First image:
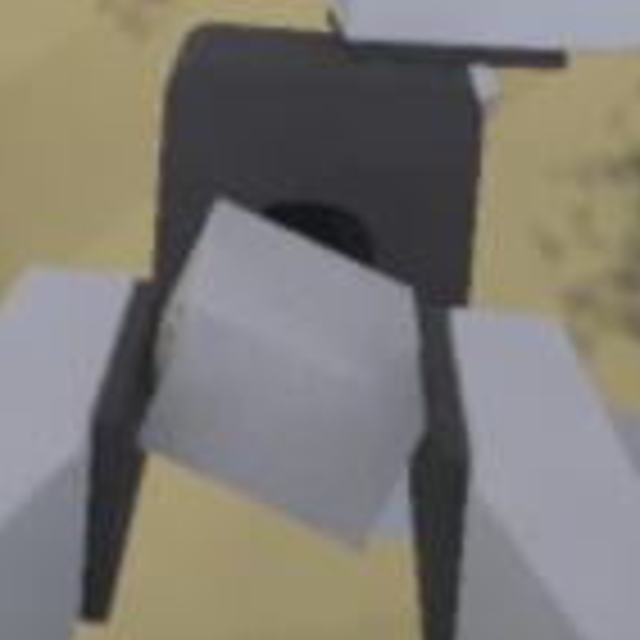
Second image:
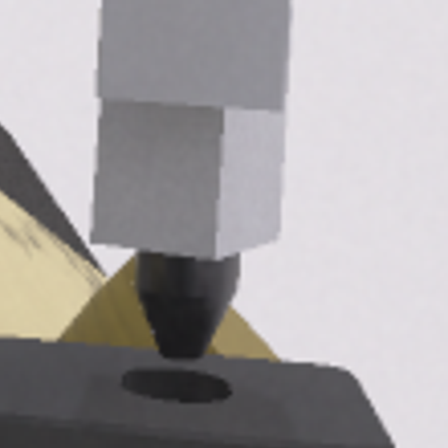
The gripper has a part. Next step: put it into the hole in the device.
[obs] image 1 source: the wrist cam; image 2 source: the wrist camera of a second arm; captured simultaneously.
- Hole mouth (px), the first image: (307, 251)
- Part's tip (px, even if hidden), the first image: (290, 255)
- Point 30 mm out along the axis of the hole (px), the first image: (303, 407)
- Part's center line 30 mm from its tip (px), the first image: (281, 415)
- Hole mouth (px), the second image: (176, 384)
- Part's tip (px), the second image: (181, 355)
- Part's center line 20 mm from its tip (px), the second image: (196, 130)
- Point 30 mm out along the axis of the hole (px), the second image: (198, 43)
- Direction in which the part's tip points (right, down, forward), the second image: [-0.07, 0.99, -0.09]
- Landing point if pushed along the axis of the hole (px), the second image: (180, 380)
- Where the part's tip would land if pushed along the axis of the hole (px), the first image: (291, 246)
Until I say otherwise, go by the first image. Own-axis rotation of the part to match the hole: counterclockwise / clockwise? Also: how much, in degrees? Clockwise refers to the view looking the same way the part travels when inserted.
Counterclockwise, 21°
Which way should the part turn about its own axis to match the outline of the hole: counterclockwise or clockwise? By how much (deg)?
Counterclockwise, 21°
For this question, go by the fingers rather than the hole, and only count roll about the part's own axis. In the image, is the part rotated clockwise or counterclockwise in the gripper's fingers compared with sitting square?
clockwise
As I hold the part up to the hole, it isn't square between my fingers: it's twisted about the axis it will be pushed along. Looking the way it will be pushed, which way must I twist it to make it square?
Counterclockwise
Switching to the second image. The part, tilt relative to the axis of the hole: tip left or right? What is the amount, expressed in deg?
0°
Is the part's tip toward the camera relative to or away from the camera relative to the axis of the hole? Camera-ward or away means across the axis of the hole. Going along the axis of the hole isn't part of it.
Away
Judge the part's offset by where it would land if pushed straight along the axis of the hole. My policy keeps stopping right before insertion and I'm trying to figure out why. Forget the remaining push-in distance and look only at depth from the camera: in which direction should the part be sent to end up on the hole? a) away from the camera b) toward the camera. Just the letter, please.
b
